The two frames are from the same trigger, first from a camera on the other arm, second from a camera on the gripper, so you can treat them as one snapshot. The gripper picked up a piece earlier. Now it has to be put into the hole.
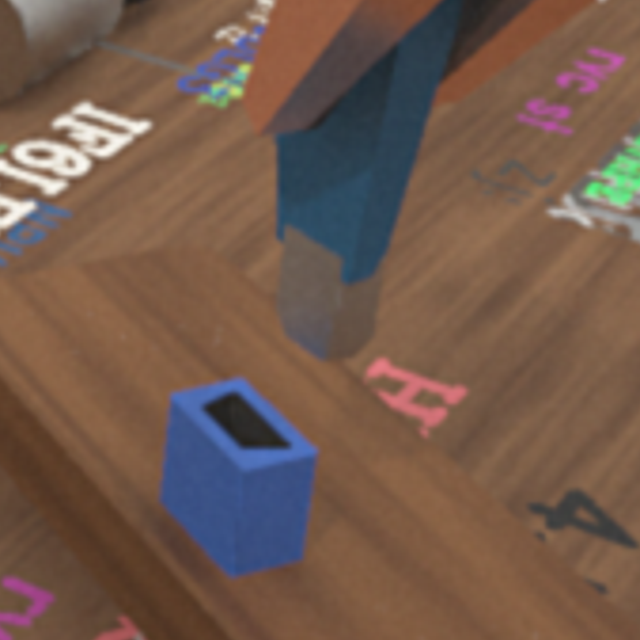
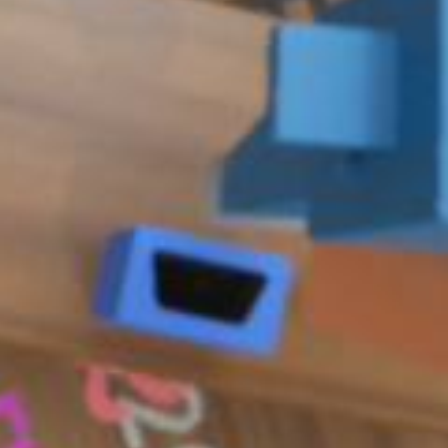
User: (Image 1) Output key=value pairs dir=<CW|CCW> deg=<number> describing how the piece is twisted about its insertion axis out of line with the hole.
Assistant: dir=CCW deg=9
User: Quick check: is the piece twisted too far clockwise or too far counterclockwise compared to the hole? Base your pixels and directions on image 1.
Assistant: counterclockwise
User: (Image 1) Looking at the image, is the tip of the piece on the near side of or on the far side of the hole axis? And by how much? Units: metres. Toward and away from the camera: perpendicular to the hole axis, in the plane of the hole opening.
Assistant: far side, 0.0056 m
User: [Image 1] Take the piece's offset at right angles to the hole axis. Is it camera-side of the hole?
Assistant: No.
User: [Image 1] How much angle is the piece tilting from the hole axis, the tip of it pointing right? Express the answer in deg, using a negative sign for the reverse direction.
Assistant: 0
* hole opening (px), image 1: (242, 423)
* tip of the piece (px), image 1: (316, 343)
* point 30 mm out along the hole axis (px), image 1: (269, 204)
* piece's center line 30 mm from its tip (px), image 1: (346, 119)
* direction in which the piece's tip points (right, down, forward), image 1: [-0.05, 0.88, 0.48]
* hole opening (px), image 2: (206, 289)
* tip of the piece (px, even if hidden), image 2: (247, 199)
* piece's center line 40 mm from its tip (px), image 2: (405, 158)
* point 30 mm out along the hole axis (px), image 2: (298, 286)
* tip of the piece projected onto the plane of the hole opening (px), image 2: (222, 205)
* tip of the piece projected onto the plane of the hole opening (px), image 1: (307, 407)
